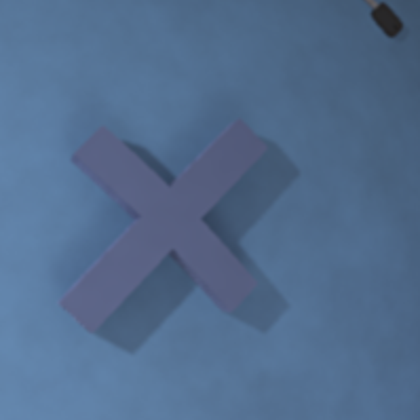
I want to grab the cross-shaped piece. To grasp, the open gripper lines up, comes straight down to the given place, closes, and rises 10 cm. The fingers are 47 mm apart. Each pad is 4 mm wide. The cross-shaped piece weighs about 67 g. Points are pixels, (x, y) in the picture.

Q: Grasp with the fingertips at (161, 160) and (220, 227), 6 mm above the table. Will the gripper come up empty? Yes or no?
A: No
